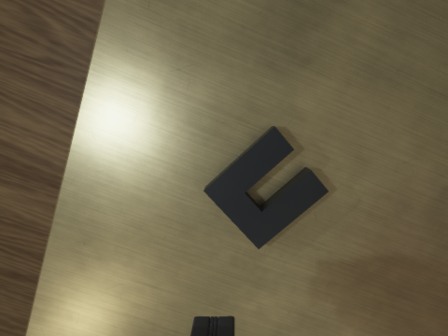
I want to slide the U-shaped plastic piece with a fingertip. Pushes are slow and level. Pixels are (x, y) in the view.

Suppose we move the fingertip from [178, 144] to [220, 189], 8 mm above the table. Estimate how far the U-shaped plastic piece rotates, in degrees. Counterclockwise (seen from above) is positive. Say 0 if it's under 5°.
16
